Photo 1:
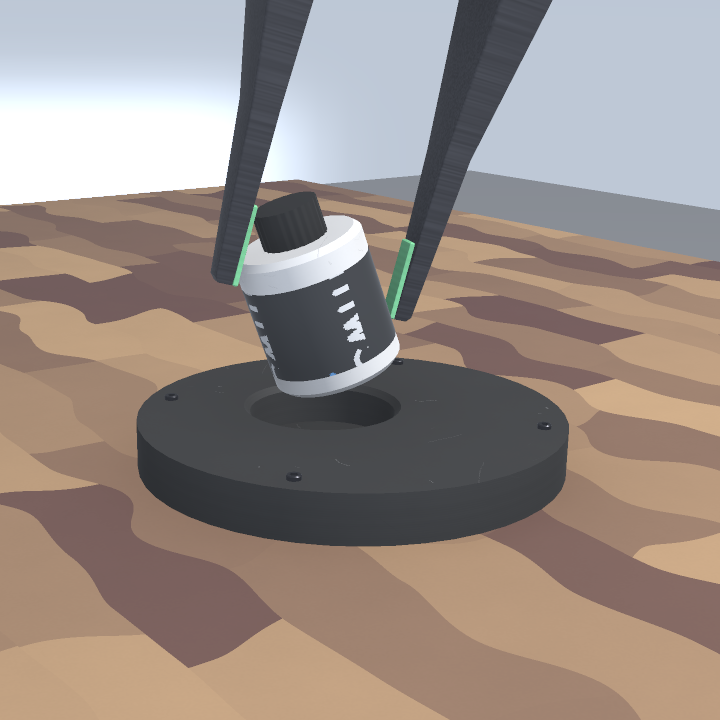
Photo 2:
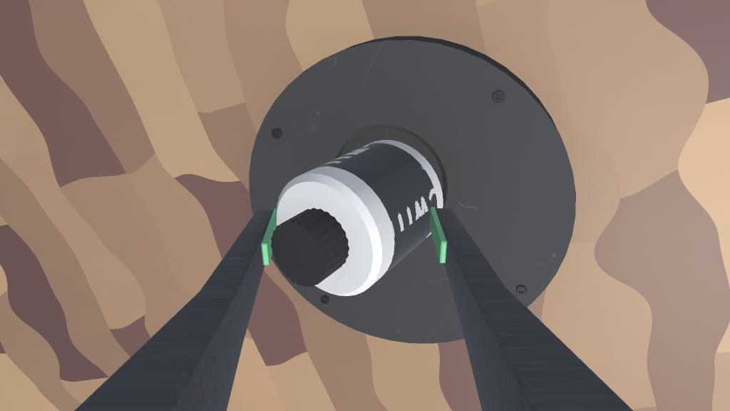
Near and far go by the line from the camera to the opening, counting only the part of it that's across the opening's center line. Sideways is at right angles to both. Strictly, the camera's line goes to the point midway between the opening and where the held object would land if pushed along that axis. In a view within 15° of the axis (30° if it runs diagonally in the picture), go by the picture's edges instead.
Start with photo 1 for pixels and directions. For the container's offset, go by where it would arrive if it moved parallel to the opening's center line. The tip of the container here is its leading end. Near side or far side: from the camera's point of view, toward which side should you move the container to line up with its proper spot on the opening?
Near side
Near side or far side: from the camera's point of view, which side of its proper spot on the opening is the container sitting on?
Far side
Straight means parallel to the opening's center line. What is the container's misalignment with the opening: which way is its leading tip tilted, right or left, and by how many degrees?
Right, 18 degrees
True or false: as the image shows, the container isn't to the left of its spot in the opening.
True
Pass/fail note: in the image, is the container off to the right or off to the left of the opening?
Off to the right
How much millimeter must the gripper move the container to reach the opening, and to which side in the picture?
5.4 mm to the left
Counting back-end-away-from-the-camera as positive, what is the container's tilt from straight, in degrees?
-6 degrees
